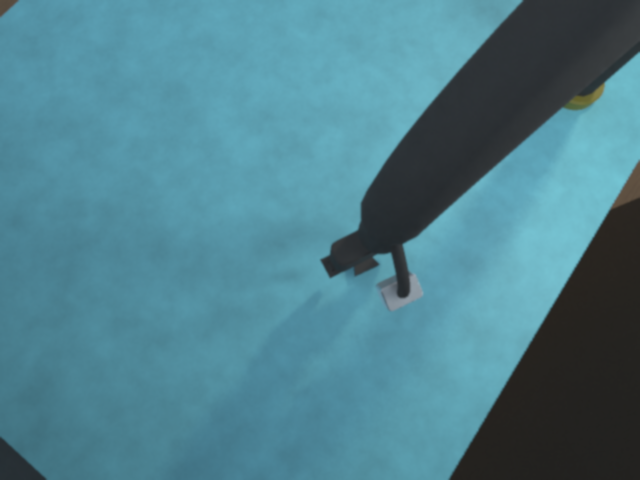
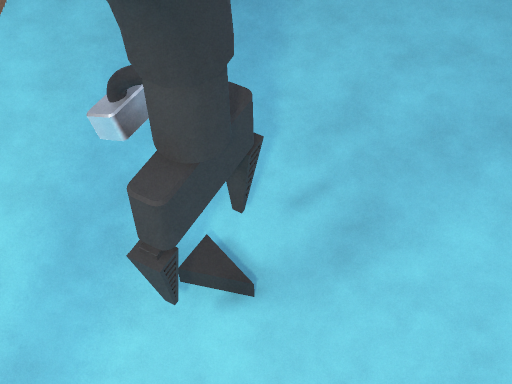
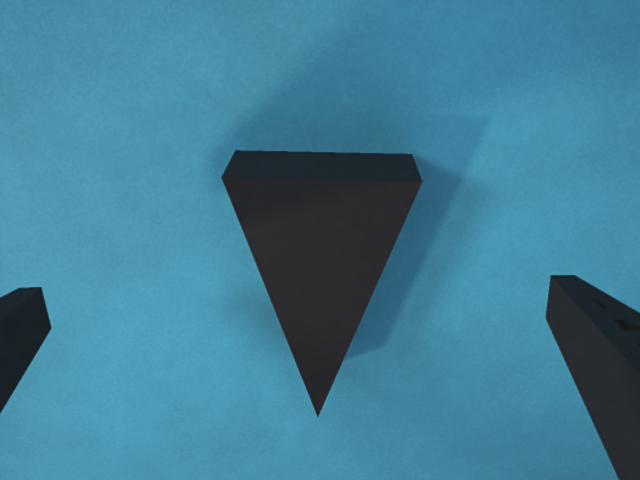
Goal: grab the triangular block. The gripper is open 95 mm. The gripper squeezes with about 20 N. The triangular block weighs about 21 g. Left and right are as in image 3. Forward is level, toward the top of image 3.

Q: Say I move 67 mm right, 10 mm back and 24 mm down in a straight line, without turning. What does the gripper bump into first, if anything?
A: The triangular block
